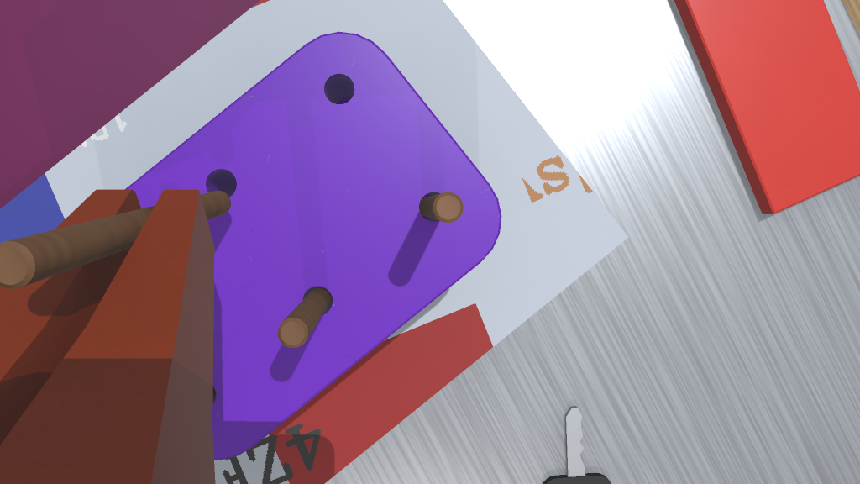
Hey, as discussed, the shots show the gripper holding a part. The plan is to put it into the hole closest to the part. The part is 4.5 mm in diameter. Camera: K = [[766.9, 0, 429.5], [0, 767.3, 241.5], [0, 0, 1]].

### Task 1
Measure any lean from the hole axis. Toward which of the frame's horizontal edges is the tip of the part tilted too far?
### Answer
Toward the top edge
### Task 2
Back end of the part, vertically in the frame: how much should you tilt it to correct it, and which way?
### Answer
5.0°, up
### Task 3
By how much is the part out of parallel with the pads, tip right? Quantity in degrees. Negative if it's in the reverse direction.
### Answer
0.0
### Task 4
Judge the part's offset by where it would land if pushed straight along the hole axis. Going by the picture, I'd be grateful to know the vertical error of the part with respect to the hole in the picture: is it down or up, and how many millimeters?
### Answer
Down, 3.6 mm
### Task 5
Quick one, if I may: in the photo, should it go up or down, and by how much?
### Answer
Up, 3.6 mm
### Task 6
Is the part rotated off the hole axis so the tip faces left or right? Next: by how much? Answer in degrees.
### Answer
Right, 3.3°
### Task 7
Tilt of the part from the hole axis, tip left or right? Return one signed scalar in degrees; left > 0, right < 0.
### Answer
-3.3
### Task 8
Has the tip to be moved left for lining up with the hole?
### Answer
Yes
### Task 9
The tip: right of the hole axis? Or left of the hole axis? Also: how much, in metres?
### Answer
Right, 0.0015 m
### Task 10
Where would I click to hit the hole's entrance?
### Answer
[221, 184]
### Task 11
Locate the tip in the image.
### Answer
[219, 202]
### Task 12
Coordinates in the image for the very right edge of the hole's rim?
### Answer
[236, 184]
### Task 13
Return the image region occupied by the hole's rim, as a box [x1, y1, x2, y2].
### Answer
[205, 168, 236, 199]
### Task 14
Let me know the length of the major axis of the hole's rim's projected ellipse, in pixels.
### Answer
31 px
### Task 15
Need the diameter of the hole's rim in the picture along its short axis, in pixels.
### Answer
30 px
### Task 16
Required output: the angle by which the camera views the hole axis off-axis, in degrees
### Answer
12.4°
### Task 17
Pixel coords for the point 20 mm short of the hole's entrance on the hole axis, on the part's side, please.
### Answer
[194, 180]
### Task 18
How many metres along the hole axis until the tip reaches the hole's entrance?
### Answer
Can't tell exactly from nearly end-on: roughly 0.0000 to 0.0120 m. A side view would help.
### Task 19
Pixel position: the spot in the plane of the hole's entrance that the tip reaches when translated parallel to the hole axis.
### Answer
[229, 202]
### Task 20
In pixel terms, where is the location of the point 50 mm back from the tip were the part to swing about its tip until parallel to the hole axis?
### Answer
[122, 200]
